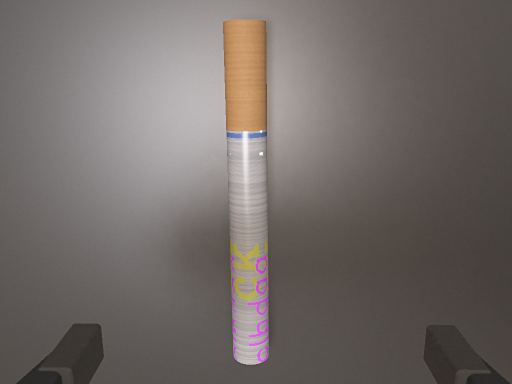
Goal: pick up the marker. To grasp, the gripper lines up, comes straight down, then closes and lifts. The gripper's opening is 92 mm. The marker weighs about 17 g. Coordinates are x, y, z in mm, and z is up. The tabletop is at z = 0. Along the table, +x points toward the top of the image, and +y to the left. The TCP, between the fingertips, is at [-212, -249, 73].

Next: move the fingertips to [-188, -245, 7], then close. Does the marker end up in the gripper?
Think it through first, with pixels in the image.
Open fingertips: [140, 202] and [363, 202]
Their height above the table: 7 mm
Way in: clear.
The fingers overlap it by 9 mm from their tips.
Width at the pads: 15 mm
Once gripped, the pads press on it head-on.
Weight: about 17 g
Center of mass: [248, 201], 1 mm horizontally from the middle of where it's gripped
The pads can hold that.
Answer: Yes
